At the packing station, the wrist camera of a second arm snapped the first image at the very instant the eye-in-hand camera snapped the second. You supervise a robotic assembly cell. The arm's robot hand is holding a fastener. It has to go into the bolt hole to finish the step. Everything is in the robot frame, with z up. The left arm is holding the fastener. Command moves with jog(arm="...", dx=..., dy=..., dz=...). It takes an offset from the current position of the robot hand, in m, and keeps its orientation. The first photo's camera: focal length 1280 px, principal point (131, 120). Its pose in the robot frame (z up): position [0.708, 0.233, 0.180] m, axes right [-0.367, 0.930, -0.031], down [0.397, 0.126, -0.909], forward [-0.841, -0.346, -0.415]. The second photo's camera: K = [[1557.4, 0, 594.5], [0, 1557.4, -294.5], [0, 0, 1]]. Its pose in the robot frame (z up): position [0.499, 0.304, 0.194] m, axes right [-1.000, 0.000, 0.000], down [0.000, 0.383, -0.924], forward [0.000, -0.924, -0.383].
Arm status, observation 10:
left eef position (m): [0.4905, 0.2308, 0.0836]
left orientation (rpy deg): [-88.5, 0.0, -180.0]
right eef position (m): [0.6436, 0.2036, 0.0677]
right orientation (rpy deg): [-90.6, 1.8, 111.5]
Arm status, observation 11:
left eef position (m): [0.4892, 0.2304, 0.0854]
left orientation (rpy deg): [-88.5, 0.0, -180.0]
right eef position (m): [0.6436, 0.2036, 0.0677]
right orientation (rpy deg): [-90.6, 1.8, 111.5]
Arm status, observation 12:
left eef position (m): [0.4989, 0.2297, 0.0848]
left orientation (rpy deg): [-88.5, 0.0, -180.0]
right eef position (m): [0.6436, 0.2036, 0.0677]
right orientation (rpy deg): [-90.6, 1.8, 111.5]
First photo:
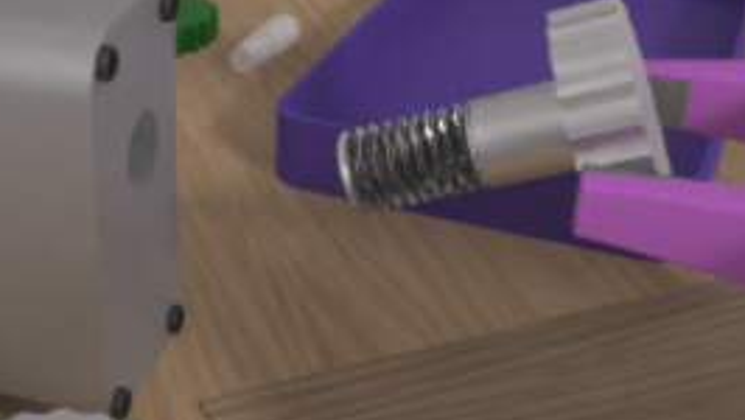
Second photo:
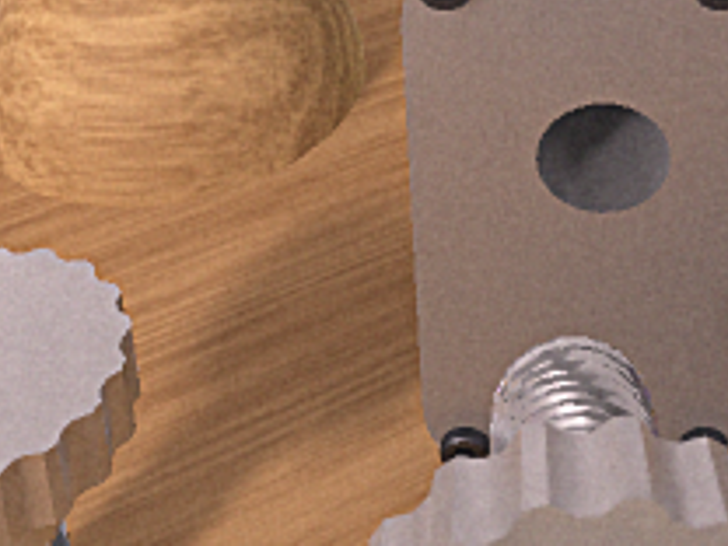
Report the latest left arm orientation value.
[-88.5, 0.0, -180.0]

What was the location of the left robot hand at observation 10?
[0.4905, 0.2308, 0.0836]
